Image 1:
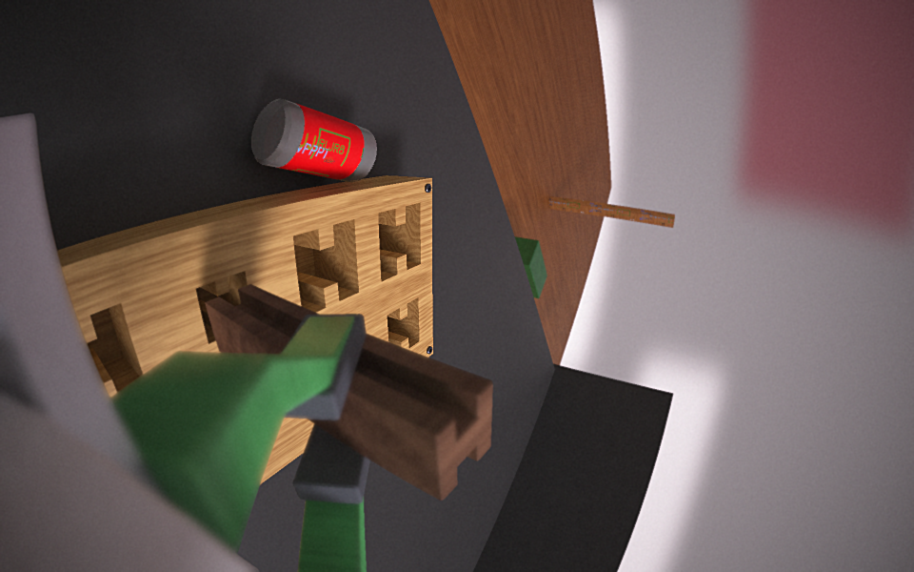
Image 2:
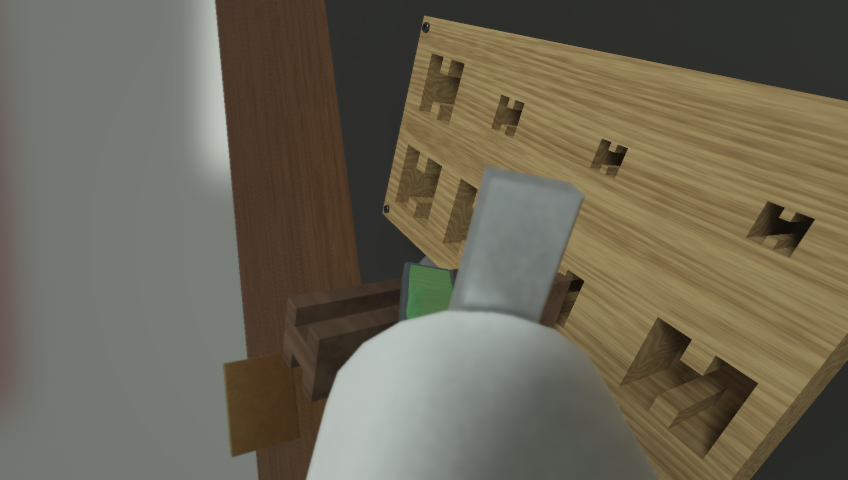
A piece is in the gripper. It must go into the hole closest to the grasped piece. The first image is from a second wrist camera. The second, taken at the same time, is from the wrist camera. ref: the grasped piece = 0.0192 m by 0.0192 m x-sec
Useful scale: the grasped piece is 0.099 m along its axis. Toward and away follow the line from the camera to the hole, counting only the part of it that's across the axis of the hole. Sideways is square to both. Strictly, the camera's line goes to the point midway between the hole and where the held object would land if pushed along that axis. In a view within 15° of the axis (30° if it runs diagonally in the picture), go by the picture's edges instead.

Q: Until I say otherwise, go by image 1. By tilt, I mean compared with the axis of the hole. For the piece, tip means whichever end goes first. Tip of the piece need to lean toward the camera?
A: Yes
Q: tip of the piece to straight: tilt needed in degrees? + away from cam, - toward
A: -3.6°
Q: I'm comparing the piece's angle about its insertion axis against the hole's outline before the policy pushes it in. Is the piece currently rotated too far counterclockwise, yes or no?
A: Yes.
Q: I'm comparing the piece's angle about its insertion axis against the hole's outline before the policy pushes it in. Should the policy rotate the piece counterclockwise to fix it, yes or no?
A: No.
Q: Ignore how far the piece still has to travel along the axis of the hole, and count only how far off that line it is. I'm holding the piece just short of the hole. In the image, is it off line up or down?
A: down
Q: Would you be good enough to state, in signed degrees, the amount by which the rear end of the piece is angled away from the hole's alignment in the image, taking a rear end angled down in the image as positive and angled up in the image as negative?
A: +2.5°
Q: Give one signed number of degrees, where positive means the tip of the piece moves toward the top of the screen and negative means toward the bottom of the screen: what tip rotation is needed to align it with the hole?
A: -2.5
